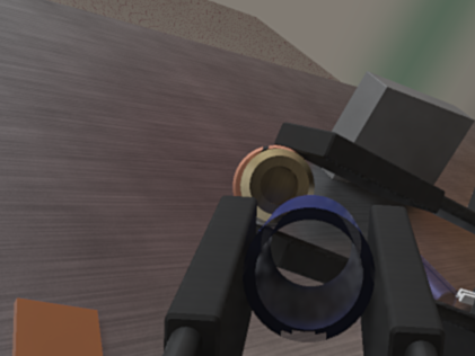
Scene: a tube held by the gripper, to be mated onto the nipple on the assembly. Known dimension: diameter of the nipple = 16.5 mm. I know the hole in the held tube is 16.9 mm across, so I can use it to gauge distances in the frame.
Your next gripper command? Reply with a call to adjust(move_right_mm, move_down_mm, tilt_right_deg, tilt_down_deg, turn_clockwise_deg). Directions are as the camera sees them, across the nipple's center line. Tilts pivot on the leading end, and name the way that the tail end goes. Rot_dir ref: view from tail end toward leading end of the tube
adjust(-6.6, -12.4, 7, -3, 0)
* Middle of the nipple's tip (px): (279, 185)
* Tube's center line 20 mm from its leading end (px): (310, 260)
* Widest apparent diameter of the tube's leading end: 101 px
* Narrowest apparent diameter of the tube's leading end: 99 px
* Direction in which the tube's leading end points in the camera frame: [-0.03, 0.10, 0.99]
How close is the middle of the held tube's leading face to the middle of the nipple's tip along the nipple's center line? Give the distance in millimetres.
Can't tell exactly from nearly end-on: probably 0 to 13 mm. A look from the side would settle it.
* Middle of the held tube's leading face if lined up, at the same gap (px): (280, 185)
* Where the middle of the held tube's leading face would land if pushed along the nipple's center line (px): (309, 243)
